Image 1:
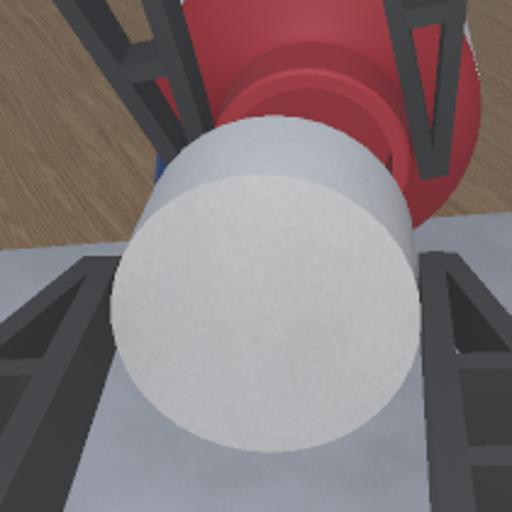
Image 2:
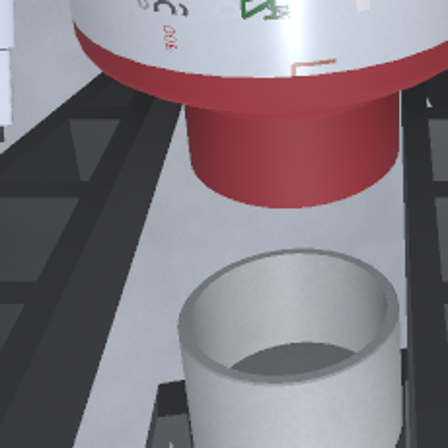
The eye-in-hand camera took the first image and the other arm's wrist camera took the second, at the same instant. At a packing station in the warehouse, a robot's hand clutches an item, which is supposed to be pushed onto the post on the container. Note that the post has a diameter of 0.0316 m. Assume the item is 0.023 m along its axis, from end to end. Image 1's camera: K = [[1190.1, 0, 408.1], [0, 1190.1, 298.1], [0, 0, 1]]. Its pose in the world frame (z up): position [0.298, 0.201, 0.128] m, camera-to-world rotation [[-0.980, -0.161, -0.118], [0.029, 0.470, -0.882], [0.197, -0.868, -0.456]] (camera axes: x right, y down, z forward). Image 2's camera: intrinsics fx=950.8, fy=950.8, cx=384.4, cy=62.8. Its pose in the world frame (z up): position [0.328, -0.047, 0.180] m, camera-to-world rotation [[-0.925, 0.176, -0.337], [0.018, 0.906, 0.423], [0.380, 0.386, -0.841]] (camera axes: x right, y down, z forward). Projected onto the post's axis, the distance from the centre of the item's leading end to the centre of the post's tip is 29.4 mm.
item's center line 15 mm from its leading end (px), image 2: (295, 381)
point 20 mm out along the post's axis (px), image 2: (301, 256)

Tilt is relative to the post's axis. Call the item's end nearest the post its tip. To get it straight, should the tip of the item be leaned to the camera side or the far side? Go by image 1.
Lean it 4° to the camera side.

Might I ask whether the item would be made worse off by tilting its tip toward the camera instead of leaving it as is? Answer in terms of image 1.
No
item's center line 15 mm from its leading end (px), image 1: (271, 292)
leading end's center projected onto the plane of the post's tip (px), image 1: (292, 160)
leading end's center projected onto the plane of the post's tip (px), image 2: (279, 156)
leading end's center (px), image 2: (289, 308)
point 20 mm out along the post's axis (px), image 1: (303, 222)
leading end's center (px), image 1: (279, 245)
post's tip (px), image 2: (295, 150)

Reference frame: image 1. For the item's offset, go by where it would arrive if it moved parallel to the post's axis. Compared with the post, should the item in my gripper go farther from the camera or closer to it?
It should go farther from the camera.

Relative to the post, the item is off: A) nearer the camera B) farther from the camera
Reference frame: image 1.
A

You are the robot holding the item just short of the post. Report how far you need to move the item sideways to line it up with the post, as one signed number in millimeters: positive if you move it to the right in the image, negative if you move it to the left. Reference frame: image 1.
+2.8 mm

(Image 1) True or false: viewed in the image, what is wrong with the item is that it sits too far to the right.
False
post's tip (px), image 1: (310, 167)

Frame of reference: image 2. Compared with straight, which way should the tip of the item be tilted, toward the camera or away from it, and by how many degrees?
Toward the camera, 4°

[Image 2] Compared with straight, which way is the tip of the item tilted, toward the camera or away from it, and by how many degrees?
Away from the camera, 4°
